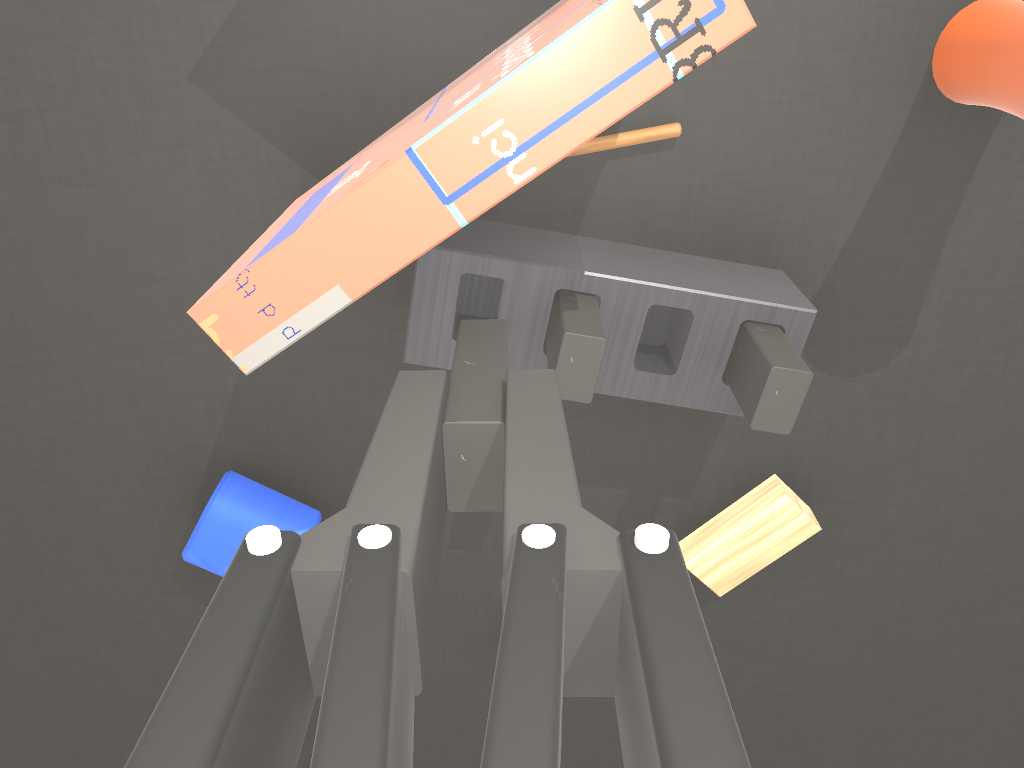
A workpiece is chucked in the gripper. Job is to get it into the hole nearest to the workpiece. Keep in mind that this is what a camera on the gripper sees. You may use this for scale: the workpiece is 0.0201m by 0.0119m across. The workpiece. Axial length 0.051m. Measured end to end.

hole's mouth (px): [478, 310]
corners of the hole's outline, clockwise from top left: [460, 271], [508, 279], [495, 347], [450, 340]
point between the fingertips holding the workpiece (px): [478, 421]
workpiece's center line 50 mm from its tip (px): [475, 467]
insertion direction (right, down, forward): [0.02, -0.47, 0.88]
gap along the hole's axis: 43.6 mm
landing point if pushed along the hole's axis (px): [490, 292]
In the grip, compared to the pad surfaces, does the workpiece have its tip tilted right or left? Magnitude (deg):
0.0 deg
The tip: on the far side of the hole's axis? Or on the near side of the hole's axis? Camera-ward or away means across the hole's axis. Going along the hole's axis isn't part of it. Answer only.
near side
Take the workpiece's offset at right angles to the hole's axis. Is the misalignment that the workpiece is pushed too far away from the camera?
No
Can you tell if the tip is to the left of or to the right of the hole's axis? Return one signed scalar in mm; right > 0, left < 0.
3.0
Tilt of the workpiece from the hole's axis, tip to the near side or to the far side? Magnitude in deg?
far side, 1.4 deg
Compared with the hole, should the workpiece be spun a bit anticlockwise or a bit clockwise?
clockwise
